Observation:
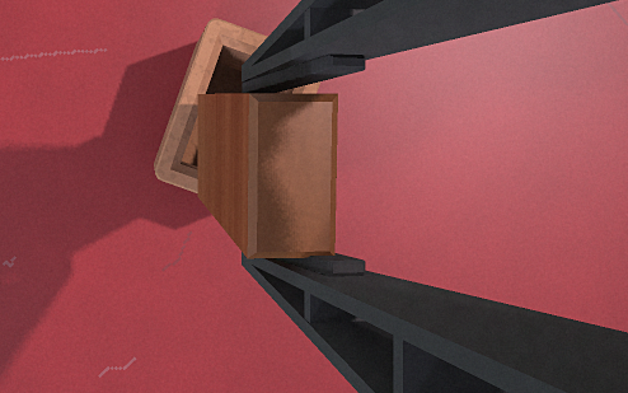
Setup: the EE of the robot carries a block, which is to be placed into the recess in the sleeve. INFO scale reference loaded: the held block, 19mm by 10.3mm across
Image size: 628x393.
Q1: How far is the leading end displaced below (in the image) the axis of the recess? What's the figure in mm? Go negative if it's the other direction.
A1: +5
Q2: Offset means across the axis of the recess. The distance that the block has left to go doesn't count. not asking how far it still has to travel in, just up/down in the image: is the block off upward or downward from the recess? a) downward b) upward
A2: a
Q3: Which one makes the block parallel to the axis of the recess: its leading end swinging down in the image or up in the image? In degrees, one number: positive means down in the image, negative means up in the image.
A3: +3
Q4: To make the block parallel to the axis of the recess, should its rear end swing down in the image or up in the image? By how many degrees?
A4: Up, 3°
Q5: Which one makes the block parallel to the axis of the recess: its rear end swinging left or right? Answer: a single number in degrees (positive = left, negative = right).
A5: +2
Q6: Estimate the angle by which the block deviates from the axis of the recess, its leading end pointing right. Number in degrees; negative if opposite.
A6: -2
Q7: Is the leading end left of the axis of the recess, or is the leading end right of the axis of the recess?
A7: Left
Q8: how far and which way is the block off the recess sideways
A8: 4 mm left
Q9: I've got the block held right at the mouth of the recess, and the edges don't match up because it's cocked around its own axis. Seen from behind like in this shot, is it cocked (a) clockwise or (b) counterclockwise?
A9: b
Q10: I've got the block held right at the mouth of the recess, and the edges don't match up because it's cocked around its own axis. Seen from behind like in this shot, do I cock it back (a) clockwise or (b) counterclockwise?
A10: a
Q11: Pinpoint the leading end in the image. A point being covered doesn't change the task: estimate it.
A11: x=224, y=145
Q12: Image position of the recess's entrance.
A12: x=241, y=118
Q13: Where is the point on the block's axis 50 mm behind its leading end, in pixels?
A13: x=278, y=170
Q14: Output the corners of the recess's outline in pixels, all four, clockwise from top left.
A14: x=223, y=44, x=301, y=72, x=258, y=191, x=180, y=164
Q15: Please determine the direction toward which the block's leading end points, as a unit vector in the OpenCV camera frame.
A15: [-0.07, -0.09, 0.99]
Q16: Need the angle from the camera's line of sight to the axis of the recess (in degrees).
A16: 7°
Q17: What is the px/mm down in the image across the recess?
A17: 5.1
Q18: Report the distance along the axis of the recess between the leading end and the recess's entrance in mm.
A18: Hard to tell when looking along the axis: roughly 5 to 22 mm. A side view would help.
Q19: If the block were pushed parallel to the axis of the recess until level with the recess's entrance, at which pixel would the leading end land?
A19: x=220, y=144
